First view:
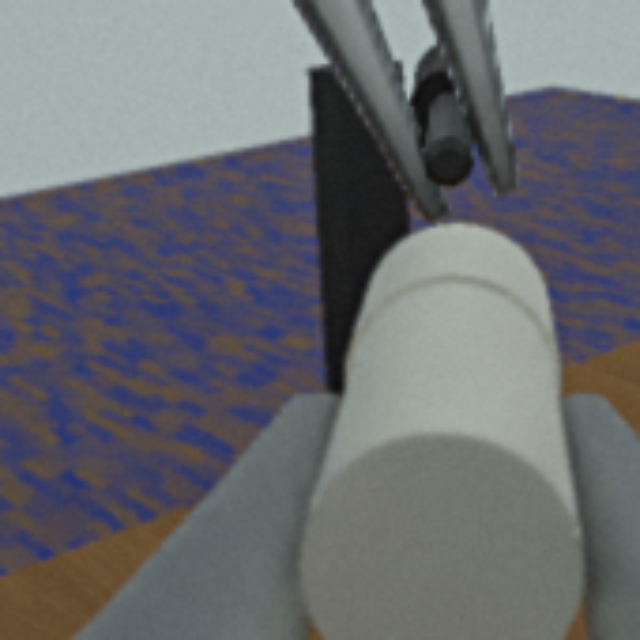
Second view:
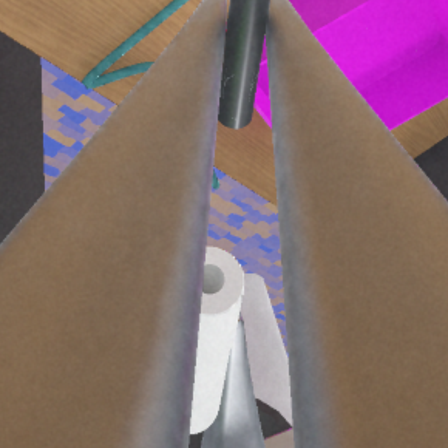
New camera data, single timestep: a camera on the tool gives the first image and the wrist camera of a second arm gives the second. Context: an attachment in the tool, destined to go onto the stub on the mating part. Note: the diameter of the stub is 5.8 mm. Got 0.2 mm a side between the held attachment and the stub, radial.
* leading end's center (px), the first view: (457, 313)
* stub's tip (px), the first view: (448, 163)
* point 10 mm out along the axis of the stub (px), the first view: (447, 180)
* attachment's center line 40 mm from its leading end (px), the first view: (444, 510)
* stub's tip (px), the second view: (233, 119)
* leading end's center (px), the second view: (209, 278)
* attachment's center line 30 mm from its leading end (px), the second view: (197, 360)
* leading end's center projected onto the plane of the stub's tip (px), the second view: (233, 103)
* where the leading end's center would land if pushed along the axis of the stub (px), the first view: (457, 192)
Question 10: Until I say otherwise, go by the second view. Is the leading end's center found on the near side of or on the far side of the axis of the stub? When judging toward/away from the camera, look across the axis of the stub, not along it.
far side
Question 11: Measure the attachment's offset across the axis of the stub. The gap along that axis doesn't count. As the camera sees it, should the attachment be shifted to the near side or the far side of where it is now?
the near side
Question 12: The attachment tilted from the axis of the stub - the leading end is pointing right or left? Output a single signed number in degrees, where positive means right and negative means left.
0
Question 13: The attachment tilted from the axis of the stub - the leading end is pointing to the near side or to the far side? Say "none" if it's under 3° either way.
none
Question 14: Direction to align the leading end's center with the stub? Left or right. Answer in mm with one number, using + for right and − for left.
0
